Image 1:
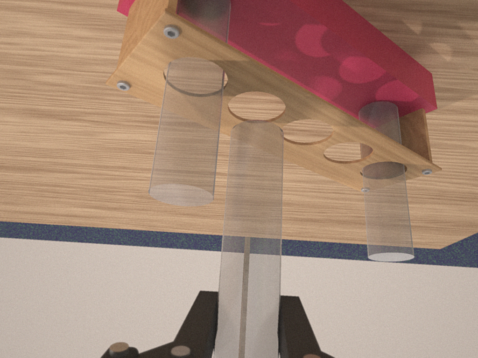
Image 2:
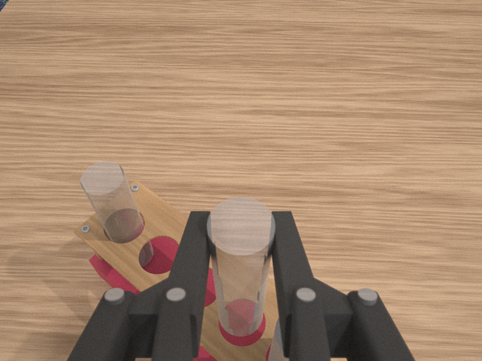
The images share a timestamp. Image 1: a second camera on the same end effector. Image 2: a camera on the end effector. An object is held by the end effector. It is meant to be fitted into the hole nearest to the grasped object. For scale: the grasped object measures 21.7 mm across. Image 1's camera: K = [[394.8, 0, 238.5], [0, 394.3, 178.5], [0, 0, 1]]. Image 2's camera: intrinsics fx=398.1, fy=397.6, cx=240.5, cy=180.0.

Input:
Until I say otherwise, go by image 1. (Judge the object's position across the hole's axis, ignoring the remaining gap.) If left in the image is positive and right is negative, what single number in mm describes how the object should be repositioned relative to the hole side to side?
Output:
+1 mm
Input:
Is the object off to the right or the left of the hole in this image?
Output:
The right
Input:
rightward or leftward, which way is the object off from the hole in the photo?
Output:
rightward
